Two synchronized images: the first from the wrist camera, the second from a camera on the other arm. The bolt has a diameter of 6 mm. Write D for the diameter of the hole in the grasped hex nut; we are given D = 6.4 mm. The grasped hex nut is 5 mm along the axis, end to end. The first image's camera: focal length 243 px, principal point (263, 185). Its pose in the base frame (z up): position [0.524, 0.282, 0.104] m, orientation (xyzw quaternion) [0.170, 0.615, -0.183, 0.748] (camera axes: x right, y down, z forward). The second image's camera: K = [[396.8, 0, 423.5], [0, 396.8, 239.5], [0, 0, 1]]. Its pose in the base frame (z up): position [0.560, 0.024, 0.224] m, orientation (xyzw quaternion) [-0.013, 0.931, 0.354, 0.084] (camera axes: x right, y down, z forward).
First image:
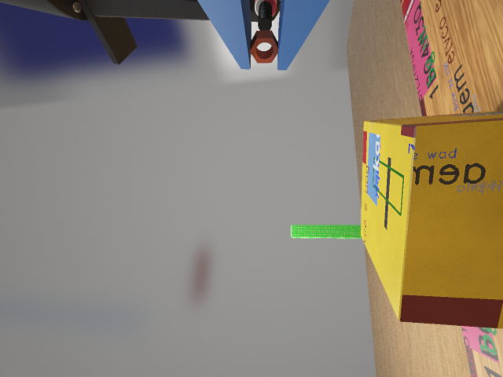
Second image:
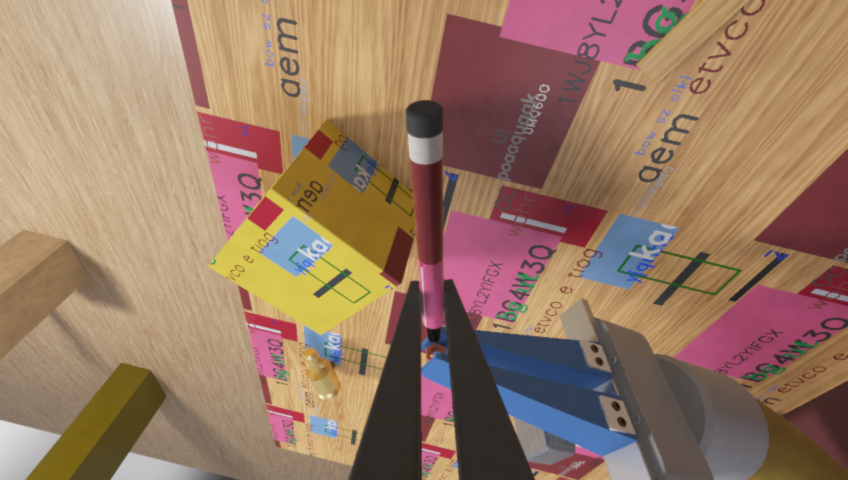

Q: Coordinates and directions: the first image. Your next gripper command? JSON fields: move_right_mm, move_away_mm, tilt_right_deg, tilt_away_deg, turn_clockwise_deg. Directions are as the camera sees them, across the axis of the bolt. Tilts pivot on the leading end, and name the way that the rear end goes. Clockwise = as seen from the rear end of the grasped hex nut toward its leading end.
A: {"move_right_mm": 0.0, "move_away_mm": 0.6, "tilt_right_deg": -4, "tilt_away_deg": 0, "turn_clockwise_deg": 0}

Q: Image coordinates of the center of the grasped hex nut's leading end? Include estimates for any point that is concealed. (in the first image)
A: (263, 43)

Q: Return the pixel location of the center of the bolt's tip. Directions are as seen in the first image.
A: (264, 25)

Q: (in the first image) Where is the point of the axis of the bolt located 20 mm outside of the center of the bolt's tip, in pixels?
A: (263, 55)

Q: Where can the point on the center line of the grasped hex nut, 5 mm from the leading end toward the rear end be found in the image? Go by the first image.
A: (264, 51)

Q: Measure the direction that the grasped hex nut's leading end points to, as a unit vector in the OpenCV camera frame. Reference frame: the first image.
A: [-0.05, -0.87, 0.49]

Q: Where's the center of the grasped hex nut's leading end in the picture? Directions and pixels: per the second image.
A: (435, 352)

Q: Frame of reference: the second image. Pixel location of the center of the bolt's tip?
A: (434, 337)

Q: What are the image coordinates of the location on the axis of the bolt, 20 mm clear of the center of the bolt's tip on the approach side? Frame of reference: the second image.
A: (435, 360)

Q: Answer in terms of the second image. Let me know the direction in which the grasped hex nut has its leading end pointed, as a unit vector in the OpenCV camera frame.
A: [-0.04, -0.67, -0.74]

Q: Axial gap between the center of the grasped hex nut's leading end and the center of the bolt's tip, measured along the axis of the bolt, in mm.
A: 13.2 mm

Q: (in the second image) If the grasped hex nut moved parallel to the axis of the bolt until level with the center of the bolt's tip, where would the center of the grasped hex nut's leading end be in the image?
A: (435, 337)

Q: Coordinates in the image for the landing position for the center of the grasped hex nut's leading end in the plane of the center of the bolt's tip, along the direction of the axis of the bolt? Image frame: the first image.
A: (264, 23)
